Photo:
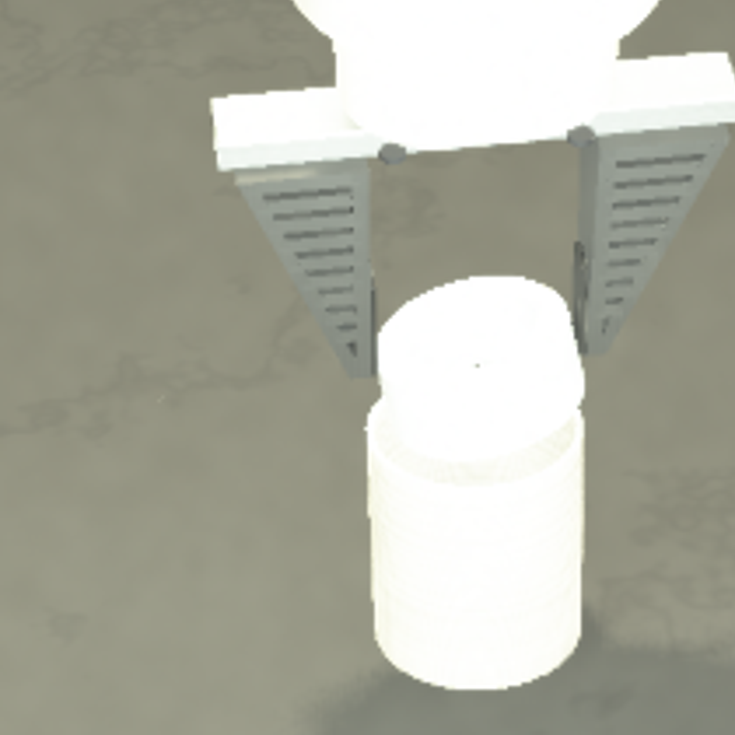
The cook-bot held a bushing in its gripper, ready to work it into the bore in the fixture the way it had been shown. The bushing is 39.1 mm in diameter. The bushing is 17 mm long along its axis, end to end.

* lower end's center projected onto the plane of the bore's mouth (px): x=487, y=437
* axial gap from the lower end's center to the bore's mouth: 9.1 mm
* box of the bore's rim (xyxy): [373, 371, 576, 486]
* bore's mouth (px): x=474, y=427

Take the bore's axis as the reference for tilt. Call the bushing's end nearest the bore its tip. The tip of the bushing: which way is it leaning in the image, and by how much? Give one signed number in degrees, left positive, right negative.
-11°
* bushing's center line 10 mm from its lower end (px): x=476, y=359
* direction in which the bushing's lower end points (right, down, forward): [0.23, 0.76, 0.60]

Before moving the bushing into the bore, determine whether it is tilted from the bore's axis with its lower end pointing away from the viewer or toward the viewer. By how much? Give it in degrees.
0°
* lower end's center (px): x=487, y=400

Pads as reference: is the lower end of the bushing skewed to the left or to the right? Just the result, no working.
right
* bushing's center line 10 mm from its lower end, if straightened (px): x=487, y=357
